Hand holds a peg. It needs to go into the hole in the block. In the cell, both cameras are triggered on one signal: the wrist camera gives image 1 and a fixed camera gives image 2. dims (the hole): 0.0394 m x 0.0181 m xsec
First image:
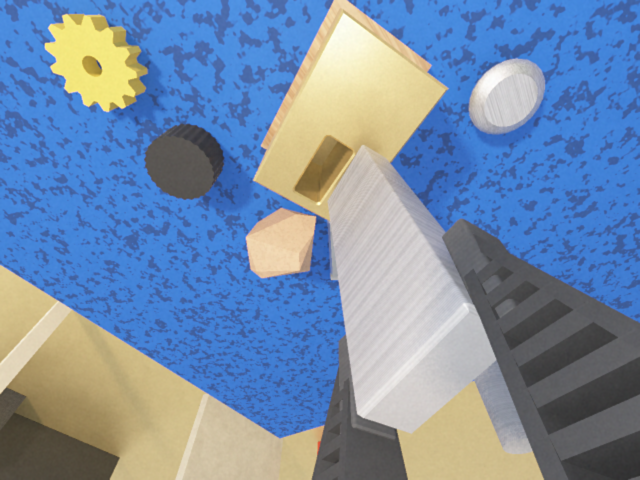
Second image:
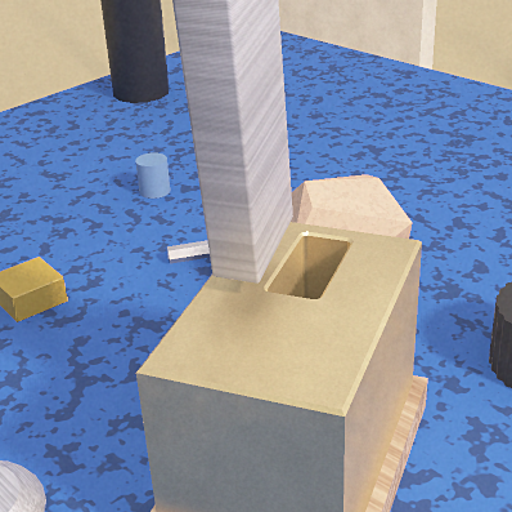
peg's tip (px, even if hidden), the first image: (355, 180)
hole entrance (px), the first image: (322, 172)
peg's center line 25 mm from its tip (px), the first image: (362, 196)
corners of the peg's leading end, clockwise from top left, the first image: (362, 146), (384, 158), (349, 211), (329, 200)
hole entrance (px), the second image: (310, 263)
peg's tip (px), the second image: (254, 247)
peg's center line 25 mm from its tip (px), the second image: (247, 184)
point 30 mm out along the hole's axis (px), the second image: (309, 183)
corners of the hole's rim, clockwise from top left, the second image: (303, 232), (351, 239), (318, 298), (265, 289)
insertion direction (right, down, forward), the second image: [0.04, 0.83, 0.55]
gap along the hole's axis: 8.7 mm
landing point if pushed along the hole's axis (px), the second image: (255, 269)
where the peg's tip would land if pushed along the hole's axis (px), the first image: (355, 173)
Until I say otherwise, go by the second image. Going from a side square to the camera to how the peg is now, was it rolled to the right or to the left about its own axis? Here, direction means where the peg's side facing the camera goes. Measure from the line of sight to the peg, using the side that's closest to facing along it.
left
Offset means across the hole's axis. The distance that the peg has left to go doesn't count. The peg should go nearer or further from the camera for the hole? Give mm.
Further, 2.8 mm.
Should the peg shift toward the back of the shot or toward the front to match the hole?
Toward the back
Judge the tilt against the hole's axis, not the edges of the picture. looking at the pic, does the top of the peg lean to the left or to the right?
left
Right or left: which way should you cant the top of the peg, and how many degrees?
Right, 2 degrees
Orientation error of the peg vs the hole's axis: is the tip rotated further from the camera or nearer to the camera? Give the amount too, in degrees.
8 degrees further
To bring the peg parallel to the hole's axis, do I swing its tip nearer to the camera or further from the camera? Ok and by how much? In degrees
8 degrees nearer
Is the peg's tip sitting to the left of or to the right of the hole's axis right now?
left
